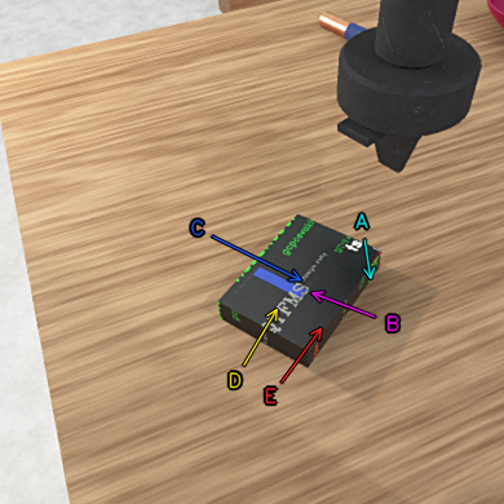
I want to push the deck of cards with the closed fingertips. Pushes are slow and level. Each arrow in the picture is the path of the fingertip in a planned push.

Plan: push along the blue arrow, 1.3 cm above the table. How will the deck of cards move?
It slides along with almost no turn.
